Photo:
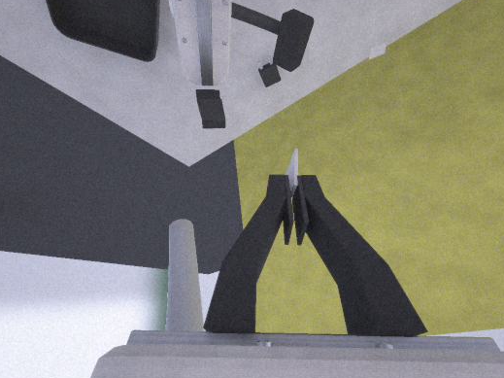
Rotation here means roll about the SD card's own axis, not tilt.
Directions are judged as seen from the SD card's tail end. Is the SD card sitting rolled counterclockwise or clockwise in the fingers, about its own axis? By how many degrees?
clockwise, 8 degrees
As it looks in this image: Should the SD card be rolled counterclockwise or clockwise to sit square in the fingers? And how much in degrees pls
counterclockwise, 8 degrees
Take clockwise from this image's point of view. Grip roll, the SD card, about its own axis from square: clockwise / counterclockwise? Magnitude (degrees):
clockwise, 8 degrees
